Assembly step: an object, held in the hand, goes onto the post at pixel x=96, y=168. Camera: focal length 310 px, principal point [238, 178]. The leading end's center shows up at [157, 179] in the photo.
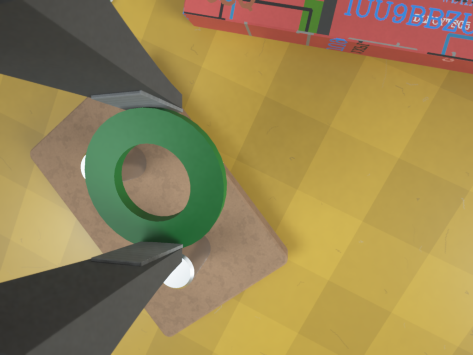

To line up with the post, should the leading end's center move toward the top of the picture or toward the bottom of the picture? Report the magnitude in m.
Up, 0.008 m

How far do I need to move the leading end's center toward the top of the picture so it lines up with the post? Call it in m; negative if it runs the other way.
0.008

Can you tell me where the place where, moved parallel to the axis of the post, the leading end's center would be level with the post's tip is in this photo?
[172, 174]

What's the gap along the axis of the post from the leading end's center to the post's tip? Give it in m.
0.012 m

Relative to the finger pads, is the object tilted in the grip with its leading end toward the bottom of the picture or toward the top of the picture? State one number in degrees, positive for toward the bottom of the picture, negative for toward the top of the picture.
-17

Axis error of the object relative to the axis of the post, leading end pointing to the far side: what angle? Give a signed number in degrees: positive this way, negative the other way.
-4

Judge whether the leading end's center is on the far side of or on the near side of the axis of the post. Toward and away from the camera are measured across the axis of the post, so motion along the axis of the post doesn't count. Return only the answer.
Near side

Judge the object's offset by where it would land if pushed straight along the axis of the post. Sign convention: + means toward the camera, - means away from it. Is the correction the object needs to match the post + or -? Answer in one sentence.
The correction is -.

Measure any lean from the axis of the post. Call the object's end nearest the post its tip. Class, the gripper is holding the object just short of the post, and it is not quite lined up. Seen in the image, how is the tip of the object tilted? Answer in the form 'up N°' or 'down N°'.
up 8°

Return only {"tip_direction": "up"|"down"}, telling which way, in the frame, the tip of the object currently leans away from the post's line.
{"tip_direction": "up"}
